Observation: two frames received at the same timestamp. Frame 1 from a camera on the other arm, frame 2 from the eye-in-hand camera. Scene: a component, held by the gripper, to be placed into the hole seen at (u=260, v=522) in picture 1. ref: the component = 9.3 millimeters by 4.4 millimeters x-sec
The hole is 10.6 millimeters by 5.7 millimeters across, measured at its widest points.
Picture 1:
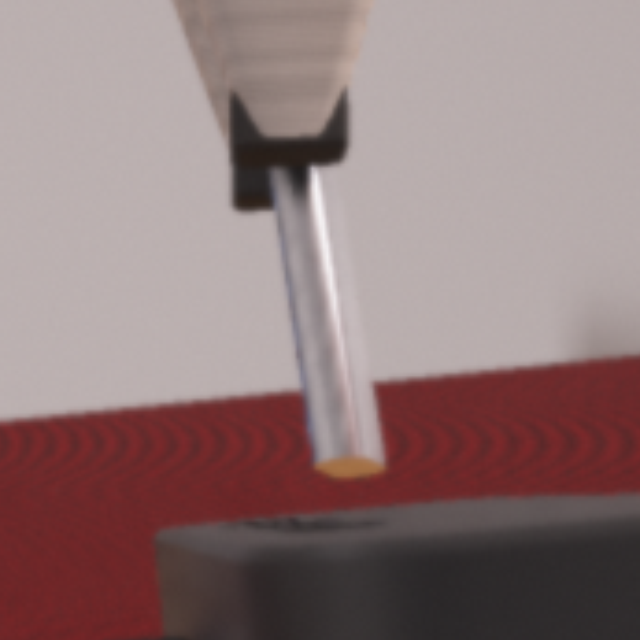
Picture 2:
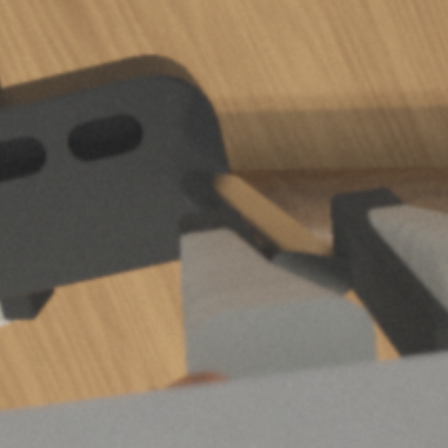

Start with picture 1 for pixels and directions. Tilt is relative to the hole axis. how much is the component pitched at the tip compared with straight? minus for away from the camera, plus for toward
+10°
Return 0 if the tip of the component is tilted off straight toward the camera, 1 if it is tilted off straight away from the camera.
0
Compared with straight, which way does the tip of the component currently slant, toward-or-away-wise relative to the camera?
Toward the camera
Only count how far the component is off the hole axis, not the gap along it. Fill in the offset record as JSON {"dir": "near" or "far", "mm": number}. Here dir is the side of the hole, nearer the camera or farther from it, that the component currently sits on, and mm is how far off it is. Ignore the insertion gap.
{"dir": "far", "mm": 13.8}
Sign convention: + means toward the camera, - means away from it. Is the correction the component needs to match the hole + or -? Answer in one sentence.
The correction is +.
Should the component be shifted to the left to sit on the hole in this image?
Yes
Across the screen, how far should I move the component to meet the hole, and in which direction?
7.1 mm to the left
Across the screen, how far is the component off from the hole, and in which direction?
7.1 mm to the right
